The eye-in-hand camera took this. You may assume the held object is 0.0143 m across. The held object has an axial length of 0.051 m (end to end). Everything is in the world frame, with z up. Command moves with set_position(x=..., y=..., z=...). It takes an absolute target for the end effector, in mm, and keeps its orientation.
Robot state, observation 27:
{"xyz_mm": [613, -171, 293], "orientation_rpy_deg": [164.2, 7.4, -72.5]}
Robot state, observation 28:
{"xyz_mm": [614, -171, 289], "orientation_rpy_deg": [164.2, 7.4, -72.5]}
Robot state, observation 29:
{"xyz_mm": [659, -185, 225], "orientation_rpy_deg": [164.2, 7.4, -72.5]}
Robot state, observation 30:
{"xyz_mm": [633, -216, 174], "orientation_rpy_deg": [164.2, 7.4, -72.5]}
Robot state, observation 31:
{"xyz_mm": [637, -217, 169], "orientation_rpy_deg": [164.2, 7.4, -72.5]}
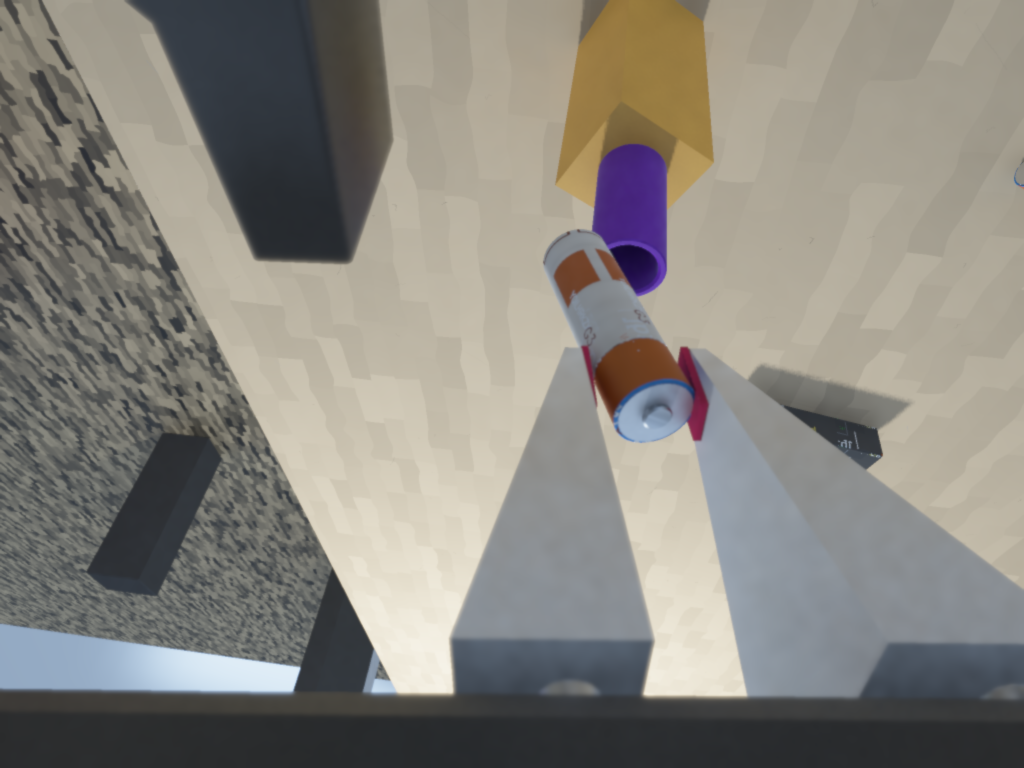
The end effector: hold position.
set_position(x=637, y=-217, z=169)

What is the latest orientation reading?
[164.2, 7.4, -72.5]
